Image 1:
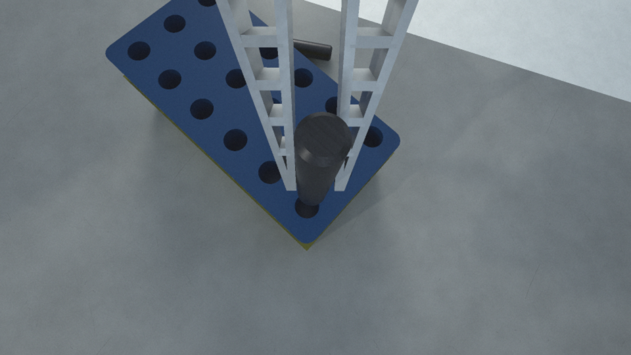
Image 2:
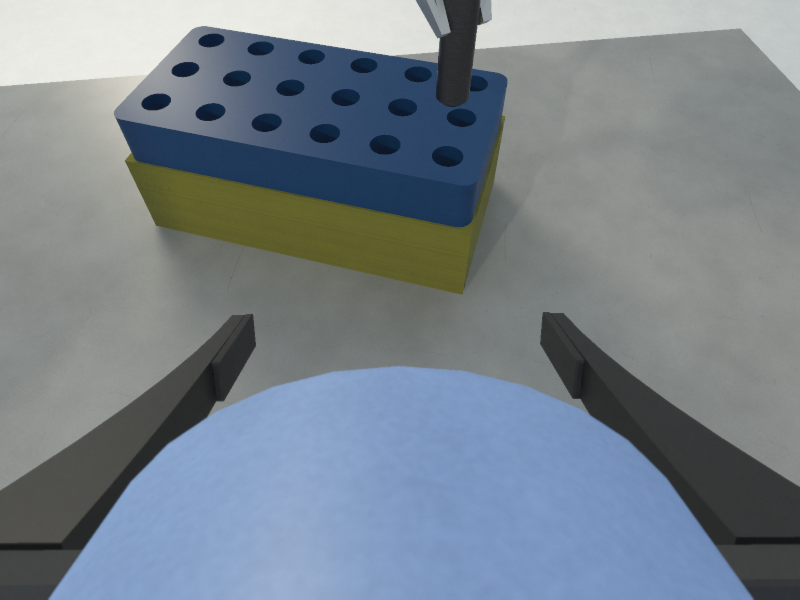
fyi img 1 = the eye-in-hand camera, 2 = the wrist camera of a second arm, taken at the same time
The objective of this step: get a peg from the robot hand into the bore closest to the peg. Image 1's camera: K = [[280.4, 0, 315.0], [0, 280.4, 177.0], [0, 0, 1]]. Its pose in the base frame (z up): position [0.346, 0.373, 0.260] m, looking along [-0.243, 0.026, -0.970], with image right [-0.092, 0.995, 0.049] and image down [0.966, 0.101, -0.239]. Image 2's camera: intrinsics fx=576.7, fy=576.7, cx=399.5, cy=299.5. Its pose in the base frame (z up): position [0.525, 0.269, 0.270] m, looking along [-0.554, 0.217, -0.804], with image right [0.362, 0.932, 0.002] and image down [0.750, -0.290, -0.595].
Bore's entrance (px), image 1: (307, 206)
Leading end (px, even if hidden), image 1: (311, 192)
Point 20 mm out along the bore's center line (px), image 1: (307, 201)
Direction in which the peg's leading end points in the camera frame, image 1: [-0.05, 0.23, 0.97]
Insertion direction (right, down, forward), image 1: [-0.05, 0.24, 0.97]
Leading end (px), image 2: (451, 99)
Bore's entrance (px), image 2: (447, 156)
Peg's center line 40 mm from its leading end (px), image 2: (460, 13)
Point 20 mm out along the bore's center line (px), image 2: (450, 122)
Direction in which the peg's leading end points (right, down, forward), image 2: [-0.01, 0.59, 0.81]
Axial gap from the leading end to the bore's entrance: 30 mm
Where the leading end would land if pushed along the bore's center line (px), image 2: (447, 151)
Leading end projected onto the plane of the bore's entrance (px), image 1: (310, 200)
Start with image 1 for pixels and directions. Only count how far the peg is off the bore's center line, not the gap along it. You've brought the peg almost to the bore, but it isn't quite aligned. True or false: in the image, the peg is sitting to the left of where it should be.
False
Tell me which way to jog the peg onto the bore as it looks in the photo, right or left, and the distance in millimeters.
Left, 2 millimeters
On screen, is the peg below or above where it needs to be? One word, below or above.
above
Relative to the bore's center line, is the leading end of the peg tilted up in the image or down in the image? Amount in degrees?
Up, 0.8°
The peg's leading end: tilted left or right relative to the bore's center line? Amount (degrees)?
0.0°
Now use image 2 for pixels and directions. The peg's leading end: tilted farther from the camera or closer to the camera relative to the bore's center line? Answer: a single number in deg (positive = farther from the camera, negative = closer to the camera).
0.7
